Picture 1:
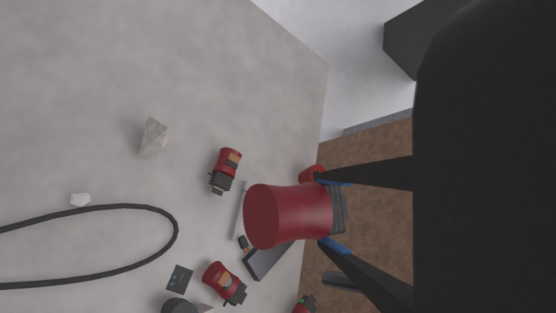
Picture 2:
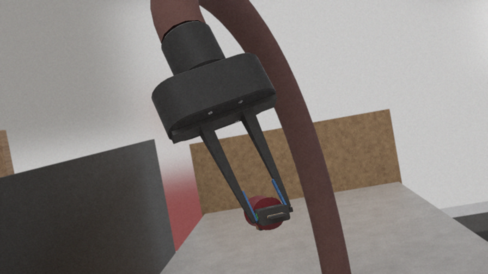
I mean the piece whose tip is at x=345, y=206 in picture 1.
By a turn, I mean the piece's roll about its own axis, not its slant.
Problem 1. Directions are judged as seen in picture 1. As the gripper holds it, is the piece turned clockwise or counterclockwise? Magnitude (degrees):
counterclockwise, 9.4 deg

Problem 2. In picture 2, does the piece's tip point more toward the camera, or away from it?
toward

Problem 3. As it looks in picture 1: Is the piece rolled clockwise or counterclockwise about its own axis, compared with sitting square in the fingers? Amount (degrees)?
counterclockwise, 9.4 deg

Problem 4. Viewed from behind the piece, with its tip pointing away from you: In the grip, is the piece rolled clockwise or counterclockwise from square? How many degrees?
counterclockwise, 9.4 deg
